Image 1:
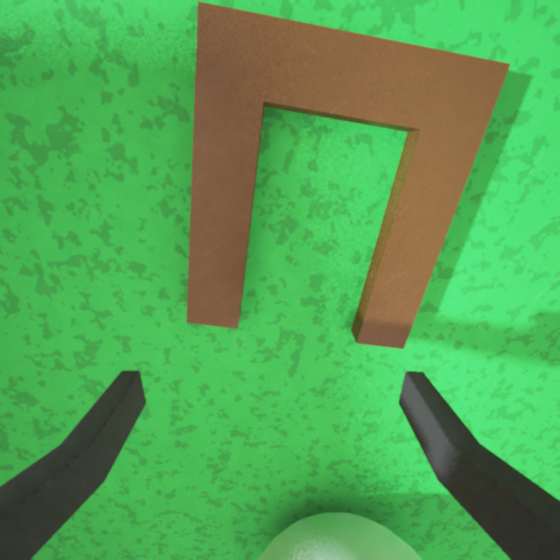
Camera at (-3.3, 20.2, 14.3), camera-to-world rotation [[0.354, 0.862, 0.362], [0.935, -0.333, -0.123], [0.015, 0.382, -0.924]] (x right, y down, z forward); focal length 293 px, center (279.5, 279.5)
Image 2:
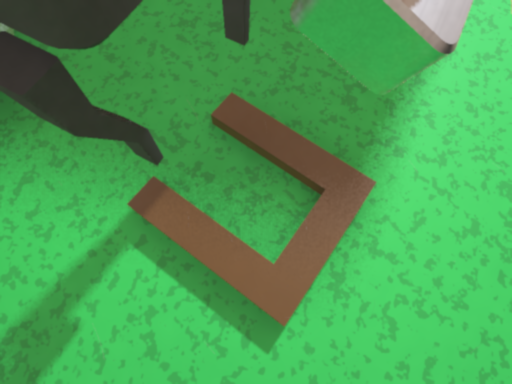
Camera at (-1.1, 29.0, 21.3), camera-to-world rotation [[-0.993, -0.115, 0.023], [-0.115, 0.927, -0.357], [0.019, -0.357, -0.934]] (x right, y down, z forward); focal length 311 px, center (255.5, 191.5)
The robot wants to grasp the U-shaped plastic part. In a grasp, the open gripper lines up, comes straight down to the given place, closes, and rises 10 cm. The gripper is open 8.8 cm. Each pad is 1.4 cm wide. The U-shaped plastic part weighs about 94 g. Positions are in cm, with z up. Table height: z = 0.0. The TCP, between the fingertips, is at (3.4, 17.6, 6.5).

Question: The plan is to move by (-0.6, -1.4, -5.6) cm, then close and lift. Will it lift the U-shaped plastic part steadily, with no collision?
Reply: Yes.

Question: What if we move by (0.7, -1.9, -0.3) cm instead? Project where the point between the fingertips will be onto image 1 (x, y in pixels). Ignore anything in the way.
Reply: (231, 411)

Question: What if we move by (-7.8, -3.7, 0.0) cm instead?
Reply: (32, 208)
